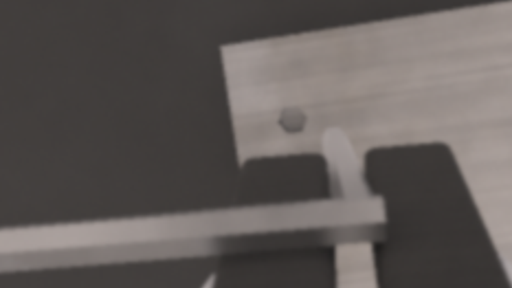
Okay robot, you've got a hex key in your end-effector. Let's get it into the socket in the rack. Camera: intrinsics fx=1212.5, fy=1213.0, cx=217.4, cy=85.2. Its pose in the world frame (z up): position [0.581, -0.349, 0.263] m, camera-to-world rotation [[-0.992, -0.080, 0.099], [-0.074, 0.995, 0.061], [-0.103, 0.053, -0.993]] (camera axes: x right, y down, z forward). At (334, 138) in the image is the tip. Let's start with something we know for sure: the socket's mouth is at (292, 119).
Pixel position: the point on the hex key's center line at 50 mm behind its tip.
(347, 181)
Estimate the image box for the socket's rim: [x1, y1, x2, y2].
[278, 106, 306, 133]
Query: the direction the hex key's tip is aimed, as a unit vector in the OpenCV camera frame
[0.07, -0.03, 1.00]
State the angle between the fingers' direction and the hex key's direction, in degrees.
9°
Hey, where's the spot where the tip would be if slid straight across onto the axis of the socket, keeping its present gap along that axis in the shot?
(290, 124)
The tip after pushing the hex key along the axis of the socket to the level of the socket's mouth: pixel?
(334, 133)
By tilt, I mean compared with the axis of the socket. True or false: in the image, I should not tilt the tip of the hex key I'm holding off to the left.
True
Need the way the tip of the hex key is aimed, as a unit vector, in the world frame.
[0.03, 0.02, -1.00]
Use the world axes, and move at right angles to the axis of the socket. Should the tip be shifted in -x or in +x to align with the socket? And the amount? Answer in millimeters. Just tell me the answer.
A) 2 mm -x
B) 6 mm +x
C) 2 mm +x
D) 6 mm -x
B
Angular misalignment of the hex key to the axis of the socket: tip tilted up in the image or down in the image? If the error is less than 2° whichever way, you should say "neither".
neither
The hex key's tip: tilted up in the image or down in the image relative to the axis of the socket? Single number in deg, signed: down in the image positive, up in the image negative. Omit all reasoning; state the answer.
+1
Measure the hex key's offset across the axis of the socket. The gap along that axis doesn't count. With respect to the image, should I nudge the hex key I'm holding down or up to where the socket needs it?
up
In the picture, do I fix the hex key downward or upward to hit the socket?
Fix it upward in the picture.
